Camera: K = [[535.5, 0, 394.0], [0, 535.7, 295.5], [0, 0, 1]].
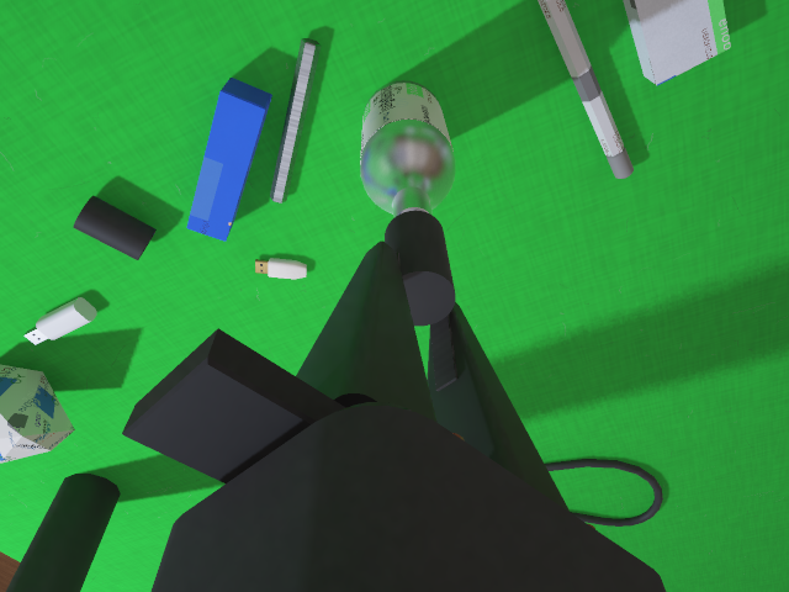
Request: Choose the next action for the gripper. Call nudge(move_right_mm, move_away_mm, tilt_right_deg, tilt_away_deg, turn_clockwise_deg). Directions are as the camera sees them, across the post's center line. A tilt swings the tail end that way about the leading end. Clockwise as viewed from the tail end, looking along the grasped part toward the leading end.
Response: nudge(0.3, 0.4, 0, 0, 0)
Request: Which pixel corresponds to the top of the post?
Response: [413, 225]
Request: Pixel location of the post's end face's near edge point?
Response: [412, 207]
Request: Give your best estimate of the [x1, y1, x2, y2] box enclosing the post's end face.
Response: [394, 207, 433, 242]
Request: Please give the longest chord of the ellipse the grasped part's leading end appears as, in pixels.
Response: 59
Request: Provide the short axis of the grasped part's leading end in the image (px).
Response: 50
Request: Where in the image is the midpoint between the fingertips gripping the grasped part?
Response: [414, 279]
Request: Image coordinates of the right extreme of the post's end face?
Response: [433, 223]
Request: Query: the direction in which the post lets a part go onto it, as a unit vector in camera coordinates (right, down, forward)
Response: [-0.03, -0.61, 0.79]
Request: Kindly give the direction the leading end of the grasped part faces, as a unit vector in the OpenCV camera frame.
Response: [-0.03, -0.61, 0.79]
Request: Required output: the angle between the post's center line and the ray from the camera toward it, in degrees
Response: 30
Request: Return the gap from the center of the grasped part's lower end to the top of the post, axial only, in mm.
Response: 7.1
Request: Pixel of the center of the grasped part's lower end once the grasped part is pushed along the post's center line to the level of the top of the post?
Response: [412, 224]
